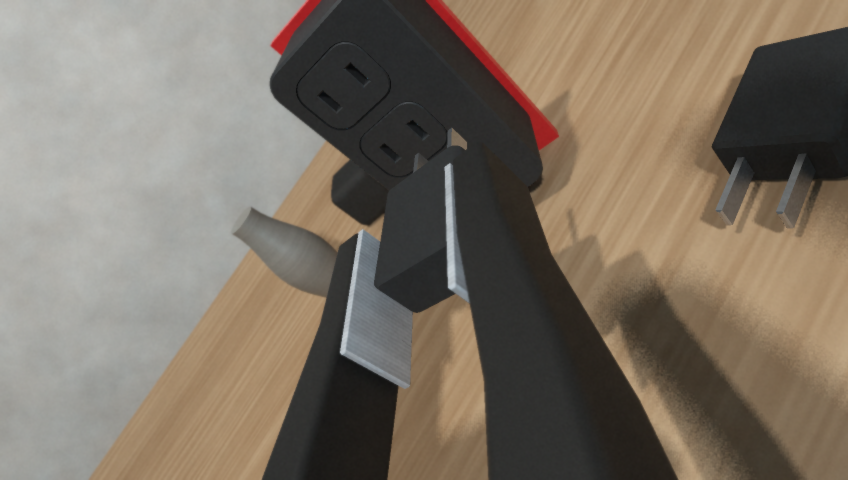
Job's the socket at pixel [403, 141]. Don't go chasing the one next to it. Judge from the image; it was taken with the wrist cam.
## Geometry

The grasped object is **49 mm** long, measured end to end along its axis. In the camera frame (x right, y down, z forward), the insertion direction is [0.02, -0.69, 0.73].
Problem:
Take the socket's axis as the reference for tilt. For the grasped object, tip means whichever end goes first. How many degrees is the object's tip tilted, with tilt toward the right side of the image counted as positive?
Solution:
2°
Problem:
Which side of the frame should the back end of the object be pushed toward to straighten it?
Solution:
Right
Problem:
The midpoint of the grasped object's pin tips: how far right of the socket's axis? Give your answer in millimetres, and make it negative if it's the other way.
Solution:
+11.3
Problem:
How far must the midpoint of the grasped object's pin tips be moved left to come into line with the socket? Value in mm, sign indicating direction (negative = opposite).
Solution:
+11.3
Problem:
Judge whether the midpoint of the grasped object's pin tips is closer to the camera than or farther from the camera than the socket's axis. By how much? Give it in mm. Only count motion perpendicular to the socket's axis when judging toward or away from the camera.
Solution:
10.1 mm closer
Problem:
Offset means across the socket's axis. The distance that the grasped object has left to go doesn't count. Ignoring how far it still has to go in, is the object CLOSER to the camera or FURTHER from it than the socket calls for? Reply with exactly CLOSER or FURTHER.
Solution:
CLOSER
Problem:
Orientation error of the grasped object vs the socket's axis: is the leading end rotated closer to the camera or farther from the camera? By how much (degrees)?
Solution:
3° closer
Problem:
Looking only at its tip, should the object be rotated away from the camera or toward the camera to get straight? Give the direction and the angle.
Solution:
Away from the camera, 3°
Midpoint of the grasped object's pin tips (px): (440, 147)
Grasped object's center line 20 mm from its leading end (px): (438, 194)
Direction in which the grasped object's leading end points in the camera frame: [0.05, -0.72, 0.69]
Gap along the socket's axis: 18.2 mm
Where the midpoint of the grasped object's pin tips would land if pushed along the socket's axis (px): (440, 115)
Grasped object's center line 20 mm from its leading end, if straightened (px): (441, 191)
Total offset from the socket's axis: 15.1 mm
